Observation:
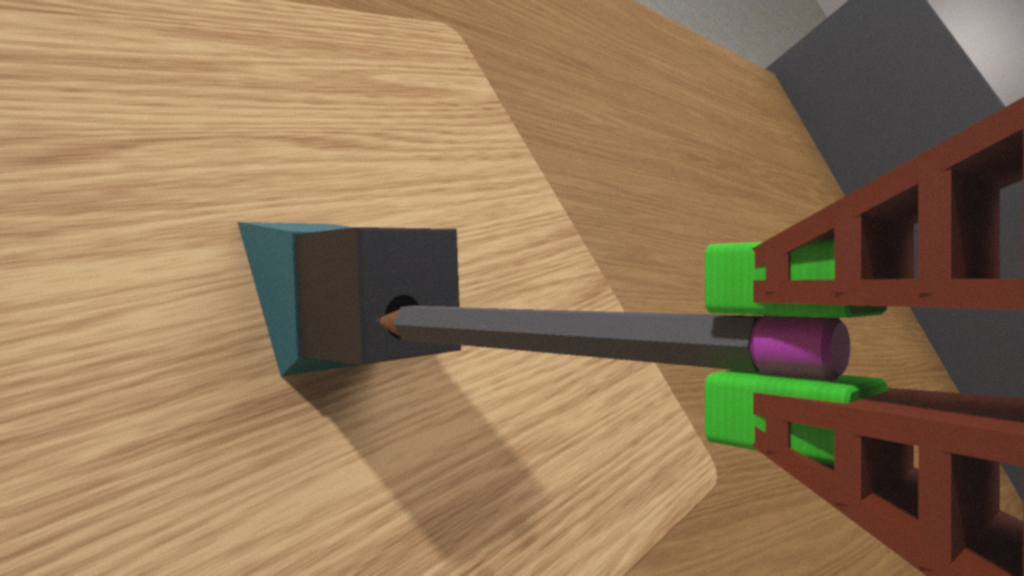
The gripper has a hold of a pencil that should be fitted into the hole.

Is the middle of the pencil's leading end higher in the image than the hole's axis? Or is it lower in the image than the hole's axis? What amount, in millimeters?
Lower, 1.3 mm
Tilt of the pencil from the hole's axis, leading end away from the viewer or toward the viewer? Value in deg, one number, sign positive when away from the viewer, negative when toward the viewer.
0.0
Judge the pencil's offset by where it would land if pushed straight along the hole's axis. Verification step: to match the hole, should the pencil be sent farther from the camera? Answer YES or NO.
YES
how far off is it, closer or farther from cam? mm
closer, 9.9 mm
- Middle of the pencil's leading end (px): [377, 320]
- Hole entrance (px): [403, 317]
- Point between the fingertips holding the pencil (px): [729, 340]
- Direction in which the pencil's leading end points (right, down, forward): [-0.71, 0.01, 0.71]
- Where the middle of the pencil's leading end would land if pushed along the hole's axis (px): [371, 320]
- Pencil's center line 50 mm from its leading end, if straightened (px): [516, 329]
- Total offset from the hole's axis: 10.0 mm
